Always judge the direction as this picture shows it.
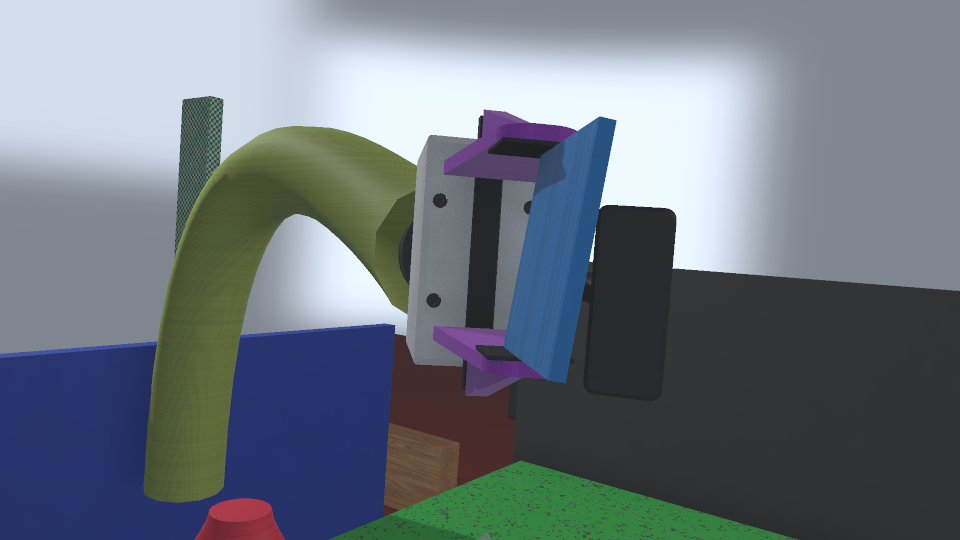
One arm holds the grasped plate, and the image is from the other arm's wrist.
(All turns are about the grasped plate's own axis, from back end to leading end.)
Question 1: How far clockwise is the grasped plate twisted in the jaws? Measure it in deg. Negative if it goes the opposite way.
7.5
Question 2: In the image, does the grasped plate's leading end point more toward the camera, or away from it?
Toward
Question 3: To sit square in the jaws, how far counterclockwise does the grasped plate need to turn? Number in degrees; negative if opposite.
7.5
